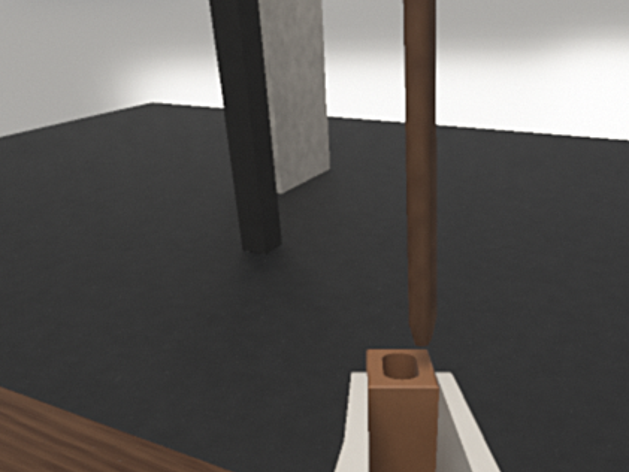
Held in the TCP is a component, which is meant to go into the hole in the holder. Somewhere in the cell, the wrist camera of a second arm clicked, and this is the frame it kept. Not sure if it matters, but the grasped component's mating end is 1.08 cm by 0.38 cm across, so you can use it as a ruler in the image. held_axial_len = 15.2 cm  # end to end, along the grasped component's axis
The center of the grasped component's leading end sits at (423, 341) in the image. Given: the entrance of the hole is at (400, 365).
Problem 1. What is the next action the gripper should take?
Tilt the component's back end 2 deg right and 3 deg to the near side, pivoting on its leading end. Turn it 14 deg counterclockwise, as seen from its back end. Move the component 3.9 mm left. Then guide it straight in.
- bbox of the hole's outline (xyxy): [381, 353, 419, 379]
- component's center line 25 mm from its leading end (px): (422, 187)
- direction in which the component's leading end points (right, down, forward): [0.04, 0.96, 0.27]
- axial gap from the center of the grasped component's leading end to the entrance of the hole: 4.3 mm
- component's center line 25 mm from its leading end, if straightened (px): (428, 187)
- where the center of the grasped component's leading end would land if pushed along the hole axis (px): (422, 365)
